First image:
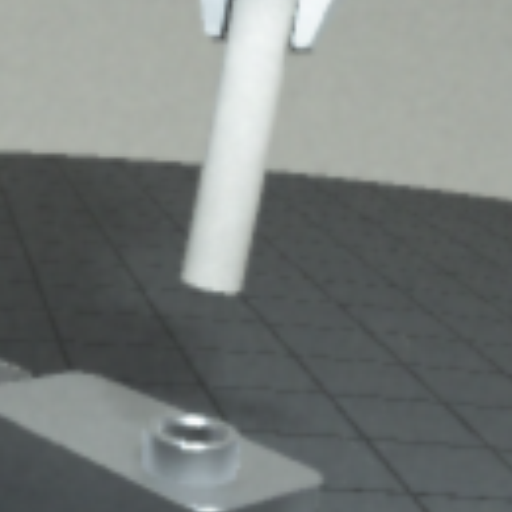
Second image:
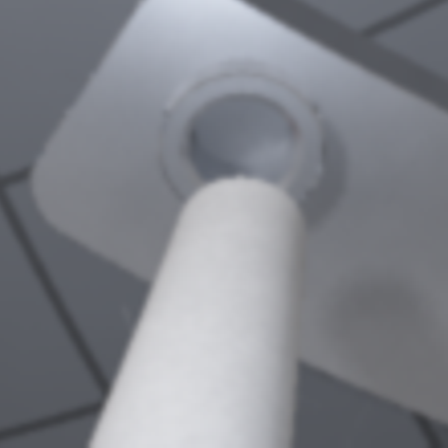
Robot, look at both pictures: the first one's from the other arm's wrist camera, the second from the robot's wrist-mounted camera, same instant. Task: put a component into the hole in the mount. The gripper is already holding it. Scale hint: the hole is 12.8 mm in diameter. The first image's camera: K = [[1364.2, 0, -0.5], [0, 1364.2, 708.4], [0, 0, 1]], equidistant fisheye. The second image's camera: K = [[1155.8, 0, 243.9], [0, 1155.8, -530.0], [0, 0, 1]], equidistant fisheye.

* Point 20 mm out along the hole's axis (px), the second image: [242, 199]
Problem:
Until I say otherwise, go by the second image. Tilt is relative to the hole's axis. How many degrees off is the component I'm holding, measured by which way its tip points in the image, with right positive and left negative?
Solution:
4.4°
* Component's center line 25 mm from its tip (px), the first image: [235, 161]
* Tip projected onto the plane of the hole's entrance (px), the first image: [193, 429]
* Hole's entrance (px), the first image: [193, 429]
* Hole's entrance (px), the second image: [241, 150]
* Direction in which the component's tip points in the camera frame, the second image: [0.07, 0.27, 0.96]
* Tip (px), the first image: [210, 283]
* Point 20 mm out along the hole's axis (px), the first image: [204, 336]
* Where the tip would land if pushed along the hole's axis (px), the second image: [241, 151]
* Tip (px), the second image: [241, 234]
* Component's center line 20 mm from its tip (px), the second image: [222, 323]
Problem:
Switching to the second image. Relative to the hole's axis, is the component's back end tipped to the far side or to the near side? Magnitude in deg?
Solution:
2.3 deg to the far side
